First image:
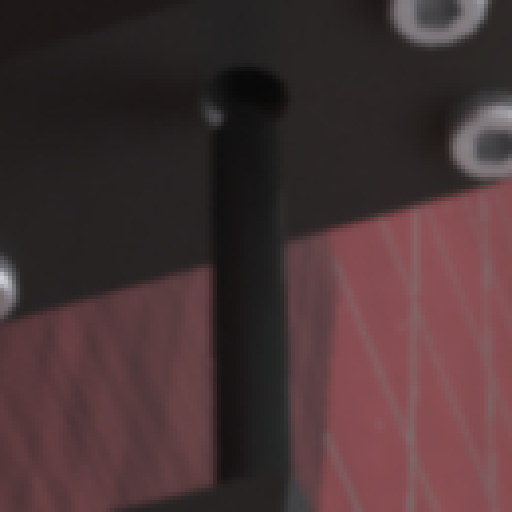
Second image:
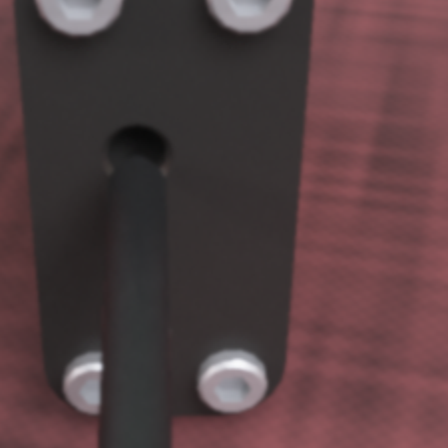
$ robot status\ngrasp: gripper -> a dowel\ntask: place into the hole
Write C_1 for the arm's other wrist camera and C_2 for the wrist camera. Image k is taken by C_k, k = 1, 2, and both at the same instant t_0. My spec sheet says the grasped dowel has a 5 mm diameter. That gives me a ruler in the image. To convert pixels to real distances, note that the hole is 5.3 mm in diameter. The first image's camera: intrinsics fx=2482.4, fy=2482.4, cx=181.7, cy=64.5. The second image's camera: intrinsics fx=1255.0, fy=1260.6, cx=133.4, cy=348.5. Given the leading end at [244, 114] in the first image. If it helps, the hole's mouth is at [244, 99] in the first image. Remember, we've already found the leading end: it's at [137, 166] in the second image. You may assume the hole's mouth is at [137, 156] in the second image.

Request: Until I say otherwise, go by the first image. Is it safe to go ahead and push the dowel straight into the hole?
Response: Yes. It's lined up and straight, so guide it straight in.
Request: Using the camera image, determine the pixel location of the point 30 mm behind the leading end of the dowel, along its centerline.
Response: [252, 425]
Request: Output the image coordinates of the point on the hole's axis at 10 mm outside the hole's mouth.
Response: [247, 193]
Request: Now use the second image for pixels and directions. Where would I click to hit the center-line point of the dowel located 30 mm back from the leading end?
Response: [135, 395]
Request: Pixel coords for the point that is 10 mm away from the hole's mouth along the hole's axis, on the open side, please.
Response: [137, 219]
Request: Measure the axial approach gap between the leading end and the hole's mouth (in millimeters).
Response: 2 mm
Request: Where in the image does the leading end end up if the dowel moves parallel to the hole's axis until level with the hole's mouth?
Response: [137, 156]
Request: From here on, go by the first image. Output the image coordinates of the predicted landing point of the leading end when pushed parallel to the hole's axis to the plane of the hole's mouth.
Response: [244, 99]
